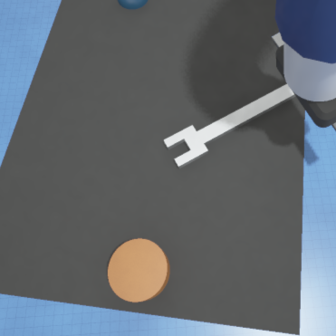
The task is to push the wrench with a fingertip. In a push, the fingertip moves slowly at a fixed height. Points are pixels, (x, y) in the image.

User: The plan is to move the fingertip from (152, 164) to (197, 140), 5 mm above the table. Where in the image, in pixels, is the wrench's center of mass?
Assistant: (237, 119)

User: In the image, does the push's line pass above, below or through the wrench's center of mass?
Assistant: Through it

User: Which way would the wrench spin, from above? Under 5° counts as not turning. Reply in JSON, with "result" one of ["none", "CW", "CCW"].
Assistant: {"result": "none"}
